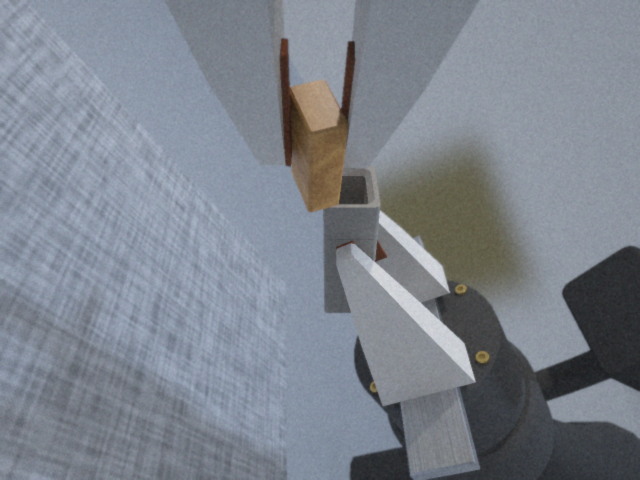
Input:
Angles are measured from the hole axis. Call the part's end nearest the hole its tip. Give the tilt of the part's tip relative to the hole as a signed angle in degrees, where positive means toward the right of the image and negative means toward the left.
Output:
-3°
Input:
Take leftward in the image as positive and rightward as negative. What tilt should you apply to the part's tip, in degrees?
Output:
-3°
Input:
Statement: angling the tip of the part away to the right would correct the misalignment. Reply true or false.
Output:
true
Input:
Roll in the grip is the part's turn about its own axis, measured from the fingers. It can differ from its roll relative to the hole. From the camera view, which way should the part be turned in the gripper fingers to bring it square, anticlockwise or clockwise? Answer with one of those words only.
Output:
clockwise
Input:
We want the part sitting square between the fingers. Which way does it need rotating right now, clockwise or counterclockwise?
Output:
It needs rotating clockwise, by 21°.
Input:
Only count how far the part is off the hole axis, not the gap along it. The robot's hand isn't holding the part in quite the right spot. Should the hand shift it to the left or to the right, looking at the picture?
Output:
It should shift it to the right.
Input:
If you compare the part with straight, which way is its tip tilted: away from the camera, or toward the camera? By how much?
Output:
Away from the camera, 20 degrees
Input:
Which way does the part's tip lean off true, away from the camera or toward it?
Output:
Away
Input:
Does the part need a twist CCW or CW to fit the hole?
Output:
It needs a 21° twist CW.
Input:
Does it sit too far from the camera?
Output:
No.
